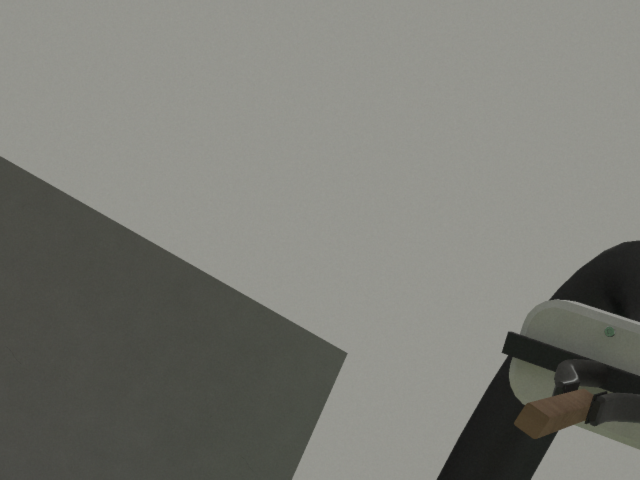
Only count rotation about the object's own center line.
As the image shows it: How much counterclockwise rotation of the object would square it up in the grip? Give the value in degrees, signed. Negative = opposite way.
15
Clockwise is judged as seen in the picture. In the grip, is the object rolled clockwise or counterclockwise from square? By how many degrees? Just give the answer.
clockwise, 15°
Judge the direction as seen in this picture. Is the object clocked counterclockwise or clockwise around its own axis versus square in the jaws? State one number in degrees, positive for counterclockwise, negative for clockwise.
-15
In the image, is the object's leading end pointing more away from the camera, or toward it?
toward
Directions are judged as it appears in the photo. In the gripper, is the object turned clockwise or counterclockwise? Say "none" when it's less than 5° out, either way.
clockwise
